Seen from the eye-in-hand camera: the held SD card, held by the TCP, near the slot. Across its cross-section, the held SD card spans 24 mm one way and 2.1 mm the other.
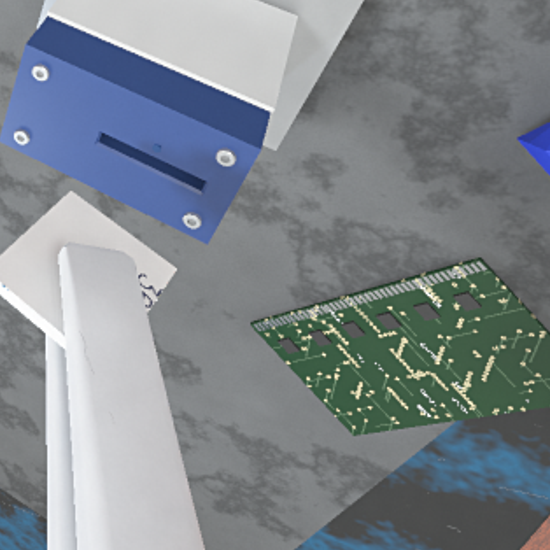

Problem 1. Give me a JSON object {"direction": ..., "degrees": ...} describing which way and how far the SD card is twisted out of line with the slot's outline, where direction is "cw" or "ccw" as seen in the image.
{"direction": "cw", "degrees": 4}

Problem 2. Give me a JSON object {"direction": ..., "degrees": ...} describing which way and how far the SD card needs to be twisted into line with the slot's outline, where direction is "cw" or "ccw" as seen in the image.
{"direction": "ccw", "degrees": 4}

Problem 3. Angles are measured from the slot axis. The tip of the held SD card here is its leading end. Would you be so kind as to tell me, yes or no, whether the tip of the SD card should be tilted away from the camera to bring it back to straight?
No

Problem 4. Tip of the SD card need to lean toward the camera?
Yes

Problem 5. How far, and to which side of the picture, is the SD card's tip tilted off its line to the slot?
10° to the right

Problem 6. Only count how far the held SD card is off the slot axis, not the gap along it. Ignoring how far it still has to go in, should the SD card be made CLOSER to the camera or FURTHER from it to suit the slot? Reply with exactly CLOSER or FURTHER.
FURTHER
